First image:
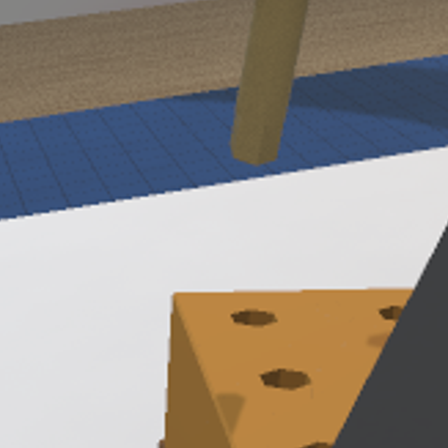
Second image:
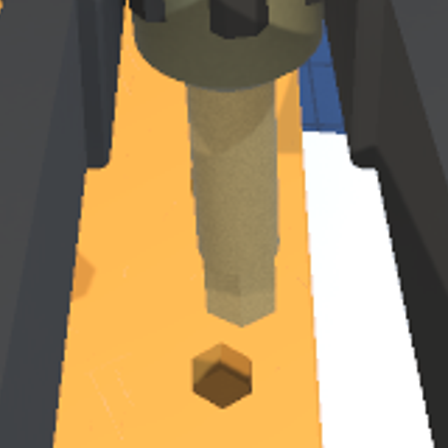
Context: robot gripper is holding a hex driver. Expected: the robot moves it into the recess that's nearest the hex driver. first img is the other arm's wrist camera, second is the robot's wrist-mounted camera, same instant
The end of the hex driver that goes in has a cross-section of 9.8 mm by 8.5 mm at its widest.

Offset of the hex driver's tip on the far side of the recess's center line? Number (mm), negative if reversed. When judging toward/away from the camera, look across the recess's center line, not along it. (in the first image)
2
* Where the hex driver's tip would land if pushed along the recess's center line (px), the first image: [241, 314]
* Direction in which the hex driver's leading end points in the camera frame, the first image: [-0.28, 0.83, 0.49]
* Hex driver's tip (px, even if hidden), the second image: [241, 299]
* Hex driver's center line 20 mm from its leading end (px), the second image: [235, 182]
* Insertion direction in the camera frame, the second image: [0.08, 0.60, 0.80]
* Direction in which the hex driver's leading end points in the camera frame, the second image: [0.10, 0.82, 0.56]

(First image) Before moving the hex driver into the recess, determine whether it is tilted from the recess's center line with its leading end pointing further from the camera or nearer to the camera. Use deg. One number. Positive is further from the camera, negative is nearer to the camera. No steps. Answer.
18

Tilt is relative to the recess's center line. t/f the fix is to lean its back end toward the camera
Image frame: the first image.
false
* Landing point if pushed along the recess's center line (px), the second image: [237, 391]
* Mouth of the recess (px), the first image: [254, 318]

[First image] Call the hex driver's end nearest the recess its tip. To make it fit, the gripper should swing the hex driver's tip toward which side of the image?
Right

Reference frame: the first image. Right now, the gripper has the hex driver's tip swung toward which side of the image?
Left
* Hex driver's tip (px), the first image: [252, 154]
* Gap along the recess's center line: 34 mm

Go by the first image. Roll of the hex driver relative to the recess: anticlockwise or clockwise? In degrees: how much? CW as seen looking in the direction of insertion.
0 degrees
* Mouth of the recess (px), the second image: [222, 375]

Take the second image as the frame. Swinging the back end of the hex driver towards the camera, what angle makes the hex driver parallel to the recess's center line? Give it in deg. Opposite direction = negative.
18

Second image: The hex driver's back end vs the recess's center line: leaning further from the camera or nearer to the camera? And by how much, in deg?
Further, 18 degrees

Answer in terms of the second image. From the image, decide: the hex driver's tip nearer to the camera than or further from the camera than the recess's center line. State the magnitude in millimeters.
Nearer, 2 mm

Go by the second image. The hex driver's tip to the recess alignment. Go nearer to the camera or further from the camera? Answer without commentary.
Further
